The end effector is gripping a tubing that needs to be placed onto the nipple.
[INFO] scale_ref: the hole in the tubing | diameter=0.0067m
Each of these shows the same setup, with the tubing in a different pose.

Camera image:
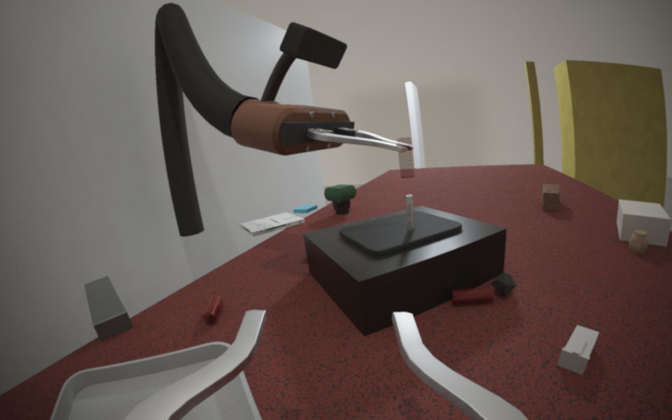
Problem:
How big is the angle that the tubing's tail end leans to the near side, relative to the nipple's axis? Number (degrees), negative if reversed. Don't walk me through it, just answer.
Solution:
0
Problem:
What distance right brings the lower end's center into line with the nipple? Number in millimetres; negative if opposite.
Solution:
0
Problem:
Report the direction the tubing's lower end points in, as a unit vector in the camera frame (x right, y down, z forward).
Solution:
[0.12, 0.97, 0.23]
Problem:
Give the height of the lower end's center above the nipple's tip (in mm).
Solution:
15 mm

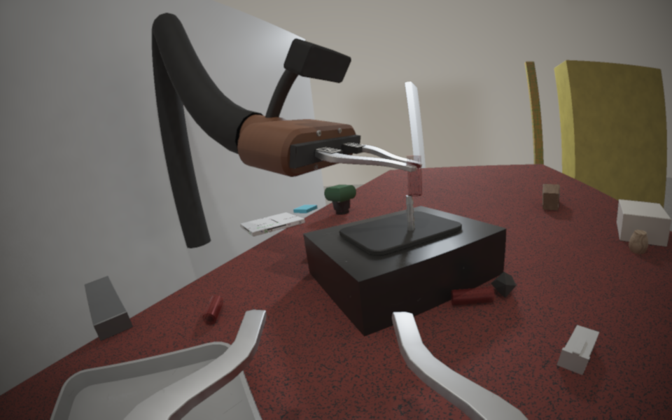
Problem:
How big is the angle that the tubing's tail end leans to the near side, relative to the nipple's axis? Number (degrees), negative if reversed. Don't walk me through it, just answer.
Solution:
-2
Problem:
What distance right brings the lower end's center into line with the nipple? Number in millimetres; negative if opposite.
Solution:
-5
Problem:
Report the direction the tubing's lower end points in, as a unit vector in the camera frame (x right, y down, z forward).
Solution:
[0.08, 0.98, 0.21]
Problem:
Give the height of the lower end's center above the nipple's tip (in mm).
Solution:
0 mm

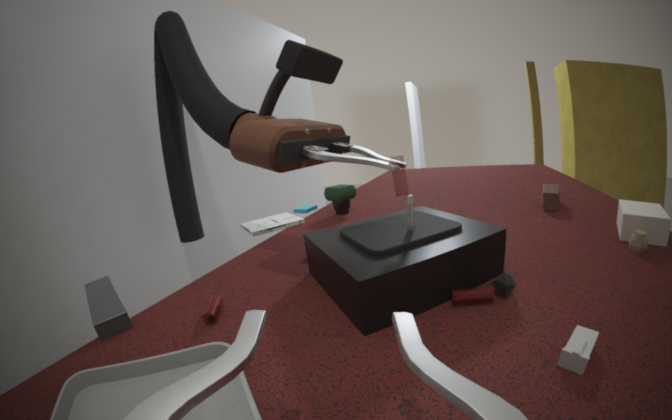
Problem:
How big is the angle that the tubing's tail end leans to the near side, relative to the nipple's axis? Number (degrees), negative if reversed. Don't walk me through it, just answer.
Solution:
-5
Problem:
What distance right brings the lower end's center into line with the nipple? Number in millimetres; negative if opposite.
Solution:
6
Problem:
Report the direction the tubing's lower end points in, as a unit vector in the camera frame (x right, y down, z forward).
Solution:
[0.17, 0.98, 0.13]
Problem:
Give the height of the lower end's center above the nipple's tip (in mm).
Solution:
1 mm

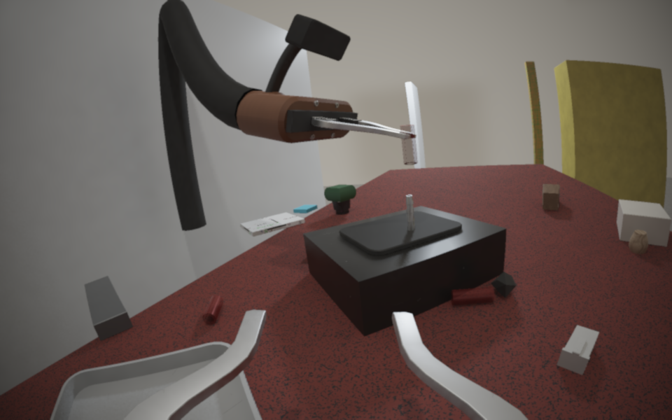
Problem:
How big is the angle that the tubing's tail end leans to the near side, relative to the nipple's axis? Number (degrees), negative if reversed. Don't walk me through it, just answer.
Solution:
7
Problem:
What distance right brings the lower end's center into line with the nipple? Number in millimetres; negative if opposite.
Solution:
-3
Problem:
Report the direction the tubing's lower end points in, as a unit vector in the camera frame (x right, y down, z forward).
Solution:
[0.14, 0.93, 0.33]
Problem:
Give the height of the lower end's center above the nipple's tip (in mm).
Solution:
25 mm

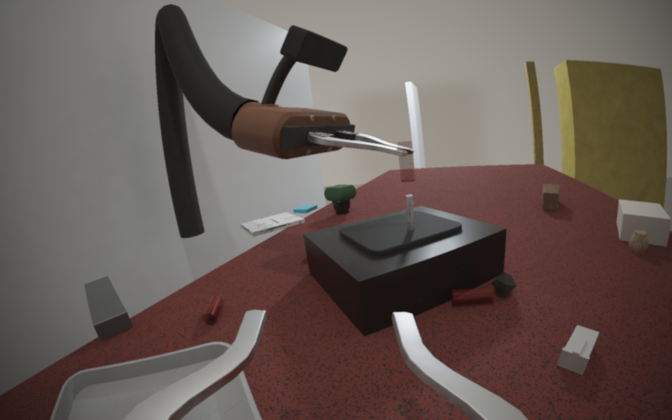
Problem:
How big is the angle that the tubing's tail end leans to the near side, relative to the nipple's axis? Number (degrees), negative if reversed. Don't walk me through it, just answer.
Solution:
0
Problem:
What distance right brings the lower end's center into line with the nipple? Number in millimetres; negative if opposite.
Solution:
0
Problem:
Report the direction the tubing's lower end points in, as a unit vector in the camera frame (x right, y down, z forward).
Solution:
[0.12, 0.97, 0.22]
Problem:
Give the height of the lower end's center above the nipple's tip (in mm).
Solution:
12 mm

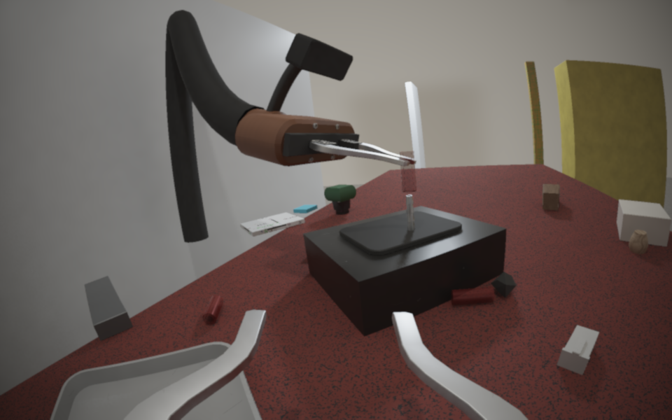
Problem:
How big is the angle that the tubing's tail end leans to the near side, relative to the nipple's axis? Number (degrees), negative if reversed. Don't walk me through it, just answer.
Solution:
-3
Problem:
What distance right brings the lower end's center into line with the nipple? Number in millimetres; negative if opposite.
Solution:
0
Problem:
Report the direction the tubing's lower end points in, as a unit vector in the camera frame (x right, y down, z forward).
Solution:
[0.10, 0.98, 0.18]
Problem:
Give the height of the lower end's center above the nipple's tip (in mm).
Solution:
4 mm

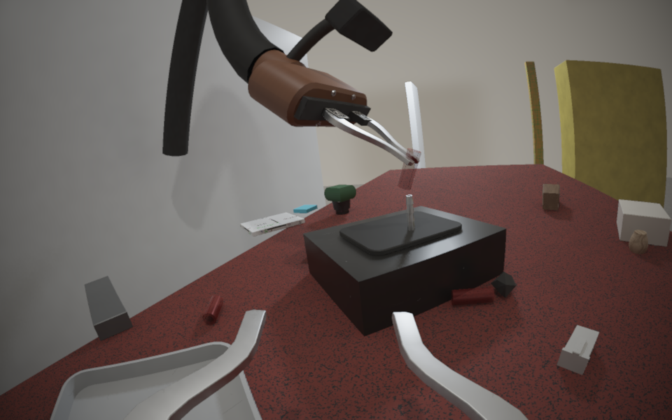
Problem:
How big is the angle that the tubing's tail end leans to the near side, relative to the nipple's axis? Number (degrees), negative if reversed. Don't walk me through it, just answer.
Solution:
6
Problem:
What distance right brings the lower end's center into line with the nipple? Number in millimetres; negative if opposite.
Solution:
4
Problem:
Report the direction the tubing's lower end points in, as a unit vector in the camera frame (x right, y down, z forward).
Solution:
[-0.21, 0.90, 0.38]
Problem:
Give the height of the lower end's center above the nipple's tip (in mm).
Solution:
7 mm

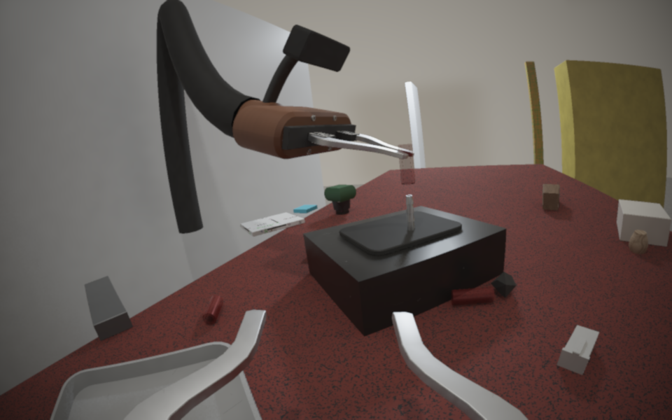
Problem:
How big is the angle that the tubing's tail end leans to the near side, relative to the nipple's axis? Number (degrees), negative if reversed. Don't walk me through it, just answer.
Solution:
-1
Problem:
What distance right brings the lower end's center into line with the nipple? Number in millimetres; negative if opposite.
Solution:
0
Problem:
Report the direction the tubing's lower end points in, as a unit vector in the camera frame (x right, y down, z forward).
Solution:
[0.11, 0.97, 0.20]
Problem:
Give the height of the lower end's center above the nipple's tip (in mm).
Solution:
10 mm
